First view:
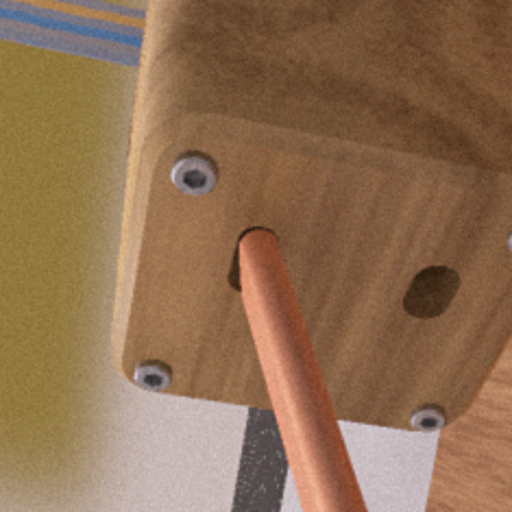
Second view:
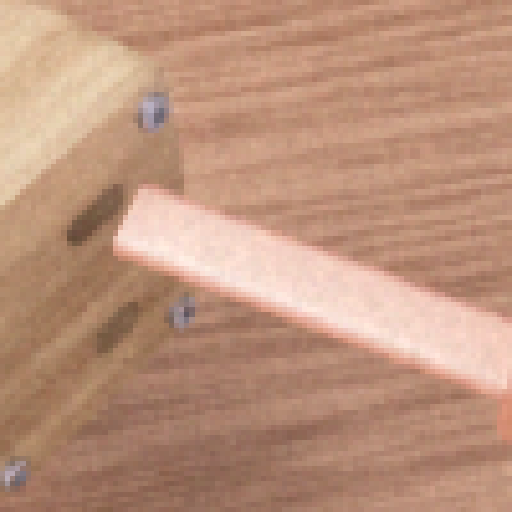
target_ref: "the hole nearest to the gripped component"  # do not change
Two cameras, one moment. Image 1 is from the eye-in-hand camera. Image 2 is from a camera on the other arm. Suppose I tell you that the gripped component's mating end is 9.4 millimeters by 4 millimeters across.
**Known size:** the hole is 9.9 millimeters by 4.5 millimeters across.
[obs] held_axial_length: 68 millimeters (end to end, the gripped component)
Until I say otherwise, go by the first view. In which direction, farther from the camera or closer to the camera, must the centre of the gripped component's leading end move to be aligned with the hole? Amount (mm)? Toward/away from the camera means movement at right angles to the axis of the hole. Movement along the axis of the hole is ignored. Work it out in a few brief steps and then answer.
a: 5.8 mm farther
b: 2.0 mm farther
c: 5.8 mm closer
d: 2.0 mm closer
The first view: tip at [259, 270], hole at [253, 261]
The second view: tip at [130, 218], hole at [96, 215]
Let g be the gap along the axis, d the offset away from the first view's camera, and s the offset to the right in the first view
s ≈ 0.7 mm
In the first view it looks 0.9 mm out along the axis: 0.71 g + 0.71 d = 0.9
In the second view it looks 3.5 mm out along the axis: 0.85 g - 0.19 d + 0.49 s = 3.5
Solving: g = 3.3 mm, d = -2.0 mm
So: b
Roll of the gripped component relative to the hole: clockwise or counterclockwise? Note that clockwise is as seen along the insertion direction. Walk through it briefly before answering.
Across its tip, its midline runs from [240, 272] to [278, 268]
Matched to the hole, that would run from [240, 268] to [277, 272]
So it's rolled about 13° counterclockwise
So: counterclockwise
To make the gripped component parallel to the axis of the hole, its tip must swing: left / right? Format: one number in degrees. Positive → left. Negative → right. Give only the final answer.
-10
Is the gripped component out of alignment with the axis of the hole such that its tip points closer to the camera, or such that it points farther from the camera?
farther
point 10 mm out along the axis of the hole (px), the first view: [251, 332]
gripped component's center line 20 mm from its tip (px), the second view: [293, 279]
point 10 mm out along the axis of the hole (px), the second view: [163, 253]
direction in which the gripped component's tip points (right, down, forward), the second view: [-0.93, -0.35, 0.12]
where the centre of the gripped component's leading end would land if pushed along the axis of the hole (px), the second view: [108, 205]
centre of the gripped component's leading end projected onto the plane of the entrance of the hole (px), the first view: [259, 247]
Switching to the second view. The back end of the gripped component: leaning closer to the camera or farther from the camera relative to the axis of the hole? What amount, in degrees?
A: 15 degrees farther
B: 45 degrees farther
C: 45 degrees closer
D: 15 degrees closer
A
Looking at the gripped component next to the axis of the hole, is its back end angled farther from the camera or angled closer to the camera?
farther
